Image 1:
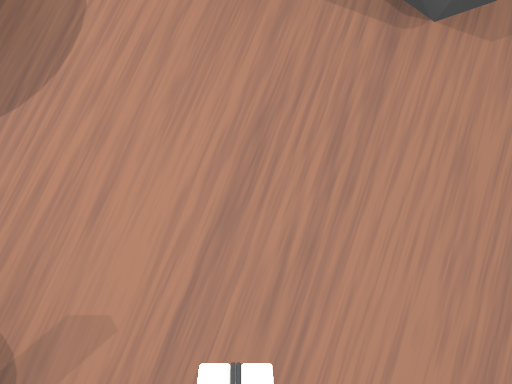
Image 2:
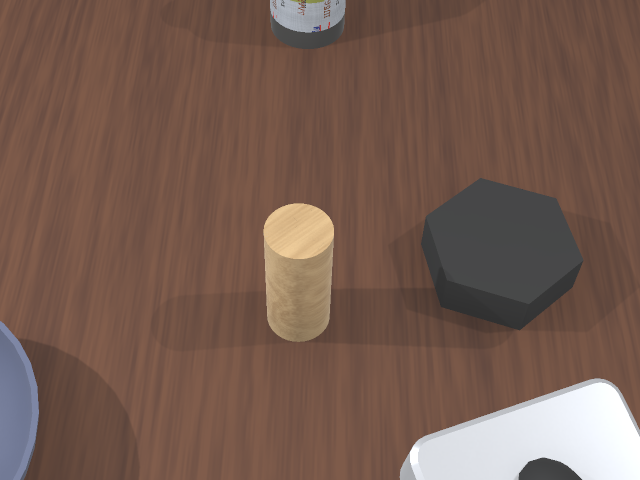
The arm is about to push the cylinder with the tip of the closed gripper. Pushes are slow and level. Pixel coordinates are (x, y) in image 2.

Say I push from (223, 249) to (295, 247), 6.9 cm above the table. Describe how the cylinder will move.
It starts to tip over.

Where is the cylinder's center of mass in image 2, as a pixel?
(298, 275)
